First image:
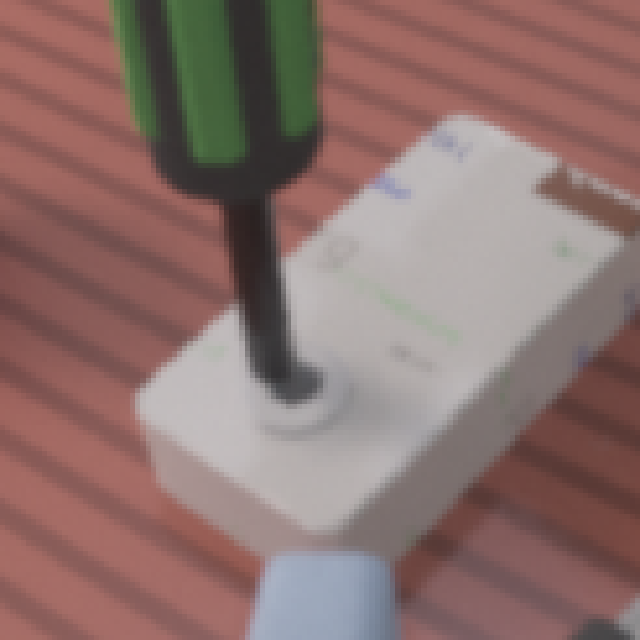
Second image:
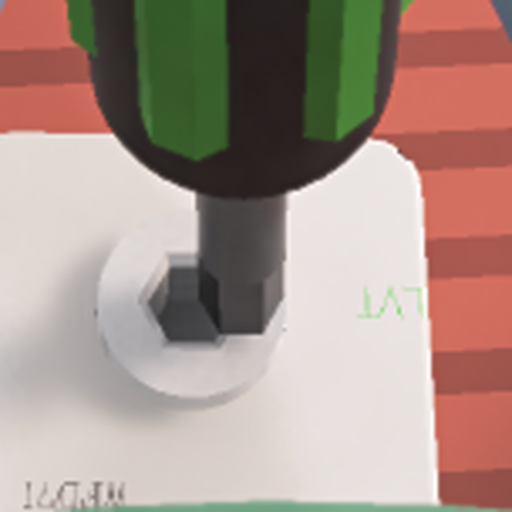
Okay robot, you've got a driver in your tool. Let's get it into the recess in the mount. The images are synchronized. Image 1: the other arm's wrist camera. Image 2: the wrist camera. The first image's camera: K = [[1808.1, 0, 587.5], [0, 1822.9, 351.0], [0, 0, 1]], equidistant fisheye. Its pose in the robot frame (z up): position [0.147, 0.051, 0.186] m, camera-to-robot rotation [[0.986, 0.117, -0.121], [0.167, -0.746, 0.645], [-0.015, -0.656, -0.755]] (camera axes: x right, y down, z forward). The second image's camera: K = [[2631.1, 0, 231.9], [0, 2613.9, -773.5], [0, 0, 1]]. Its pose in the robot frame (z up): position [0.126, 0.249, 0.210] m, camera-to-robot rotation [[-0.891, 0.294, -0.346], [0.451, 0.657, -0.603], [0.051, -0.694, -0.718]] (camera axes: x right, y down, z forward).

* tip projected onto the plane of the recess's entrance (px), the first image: [273, 370]
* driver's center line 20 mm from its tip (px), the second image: [241, 181]
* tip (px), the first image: [273, 369]
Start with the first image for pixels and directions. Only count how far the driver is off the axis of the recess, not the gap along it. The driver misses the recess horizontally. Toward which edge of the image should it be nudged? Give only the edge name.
right
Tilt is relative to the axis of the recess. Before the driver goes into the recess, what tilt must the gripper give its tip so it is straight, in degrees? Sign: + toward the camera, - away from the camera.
+2°
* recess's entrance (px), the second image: [192, 300]
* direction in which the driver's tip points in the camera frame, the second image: [0.00, 0.69, 0.72]
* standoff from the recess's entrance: 0.3 mm
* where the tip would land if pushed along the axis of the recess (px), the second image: [241, 300]
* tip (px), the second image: [241, 298]
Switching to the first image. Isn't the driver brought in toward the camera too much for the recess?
No
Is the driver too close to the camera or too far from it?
Too far
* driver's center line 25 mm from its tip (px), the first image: [250, 229]
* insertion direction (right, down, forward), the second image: [-0.05, 0.69, 0.72]
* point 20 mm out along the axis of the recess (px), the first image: [271, 269]
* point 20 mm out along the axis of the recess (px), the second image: [204, 182]
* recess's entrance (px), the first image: [295, 383]
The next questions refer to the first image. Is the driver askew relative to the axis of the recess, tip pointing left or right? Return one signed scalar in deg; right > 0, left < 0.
-2
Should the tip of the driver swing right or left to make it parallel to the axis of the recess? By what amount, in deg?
2 degrees right
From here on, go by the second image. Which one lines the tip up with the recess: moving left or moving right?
left
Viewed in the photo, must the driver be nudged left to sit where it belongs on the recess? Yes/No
Yes
